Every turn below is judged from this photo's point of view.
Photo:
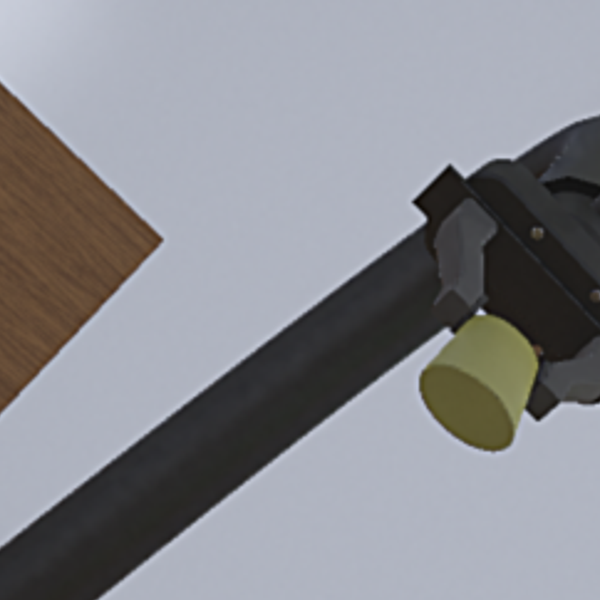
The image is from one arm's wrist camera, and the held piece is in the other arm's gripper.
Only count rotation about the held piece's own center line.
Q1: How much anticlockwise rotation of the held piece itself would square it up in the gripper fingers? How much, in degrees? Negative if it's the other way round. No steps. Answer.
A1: -5.4
